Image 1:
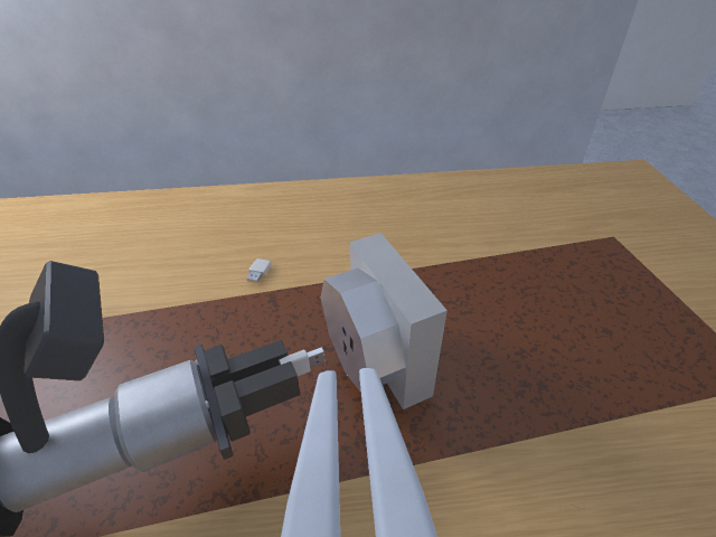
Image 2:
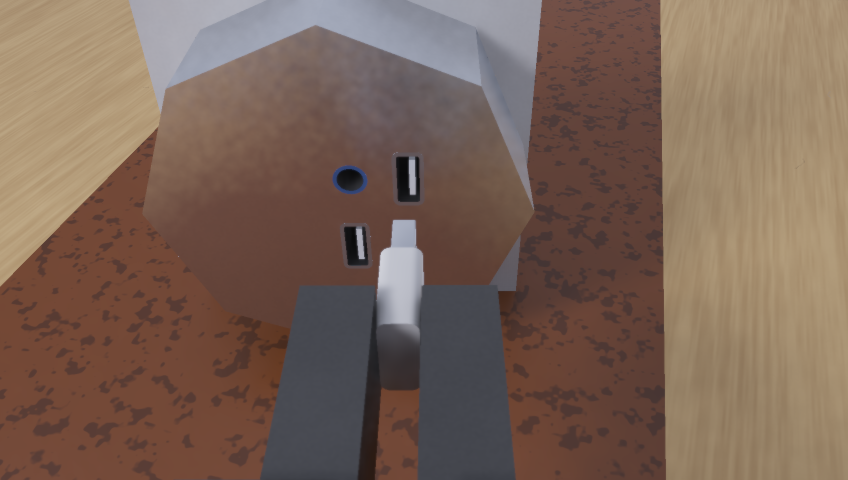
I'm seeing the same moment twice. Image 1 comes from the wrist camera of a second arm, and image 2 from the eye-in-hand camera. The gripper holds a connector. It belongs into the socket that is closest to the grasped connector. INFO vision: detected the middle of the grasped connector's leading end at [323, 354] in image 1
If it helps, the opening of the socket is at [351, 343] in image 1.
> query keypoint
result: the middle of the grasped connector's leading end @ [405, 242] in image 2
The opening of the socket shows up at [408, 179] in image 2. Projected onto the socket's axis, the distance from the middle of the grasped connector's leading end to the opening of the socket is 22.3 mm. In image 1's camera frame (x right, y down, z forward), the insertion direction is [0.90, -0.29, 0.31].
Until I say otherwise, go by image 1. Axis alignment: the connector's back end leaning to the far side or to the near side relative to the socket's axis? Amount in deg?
0.0°

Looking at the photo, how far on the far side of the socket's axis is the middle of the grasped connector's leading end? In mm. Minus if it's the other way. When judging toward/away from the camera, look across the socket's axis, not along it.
-0.1
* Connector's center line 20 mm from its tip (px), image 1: [297, 364]
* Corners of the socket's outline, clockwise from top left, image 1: [349, 335], [352, 340], [353, 352], [350, 346]
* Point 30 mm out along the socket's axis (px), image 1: [313, 358]
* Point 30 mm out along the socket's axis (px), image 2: [404, 267]
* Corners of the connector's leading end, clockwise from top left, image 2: [392, 219], [415, 219], [416, 264], [395, 264]
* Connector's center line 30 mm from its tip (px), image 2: [399, 353]
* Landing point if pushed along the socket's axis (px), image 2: [408, 179]
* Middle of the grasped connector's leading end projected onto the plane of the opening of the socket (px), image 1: [351, 343]
